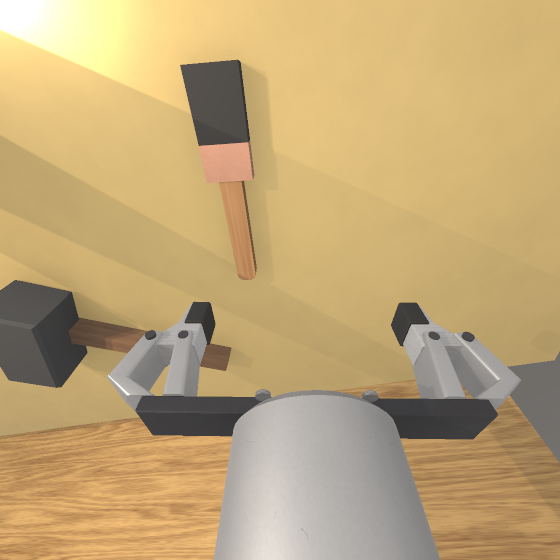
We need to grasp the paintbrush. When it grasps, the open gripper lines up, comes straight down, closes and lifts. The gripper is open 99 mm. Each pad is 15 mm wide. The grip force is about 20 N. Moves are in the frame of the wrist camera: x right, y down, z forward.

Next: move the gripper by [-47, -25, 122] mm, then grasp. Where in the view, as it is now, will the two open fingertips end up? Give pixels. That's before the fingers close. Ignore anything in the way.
[199, 273] and [295, 273]

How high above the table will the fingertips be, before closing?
4 mm

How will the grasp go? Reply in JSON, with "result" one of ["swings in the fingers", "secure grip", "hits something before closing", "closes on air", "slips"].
{"result": "secure grip"}

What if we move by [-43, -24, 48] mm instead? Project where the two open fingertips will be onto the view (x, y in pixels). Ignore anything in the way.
[173, 272] and [306, 272]

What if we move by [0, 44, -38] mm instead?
[188, 435] and [438, 438]

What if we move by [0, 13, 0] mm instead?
[213, 337] and [394, 338]

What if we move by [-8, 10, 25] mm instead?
[212, 324] and [364, 324]
